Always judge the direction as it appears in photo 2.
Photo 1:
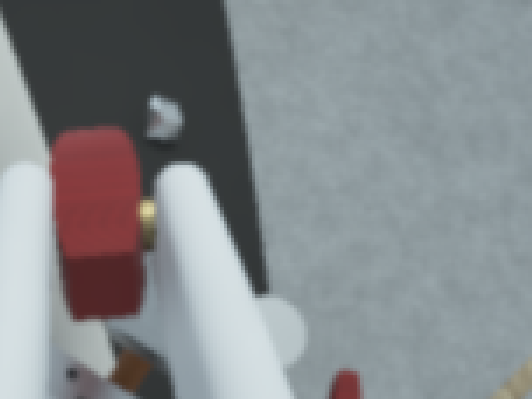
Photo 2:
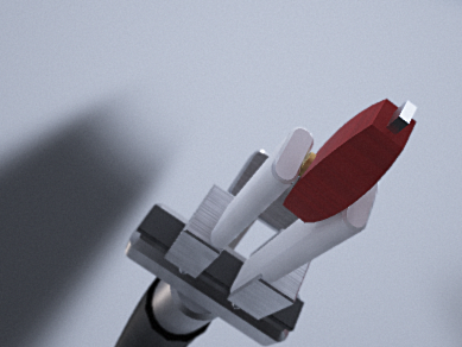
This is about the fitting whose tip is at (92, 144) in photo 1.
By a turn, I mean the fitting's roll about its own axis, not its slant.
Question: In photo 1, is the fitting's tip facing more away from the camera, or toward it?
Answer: Away
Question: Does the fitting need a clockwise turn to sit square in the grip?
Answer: No
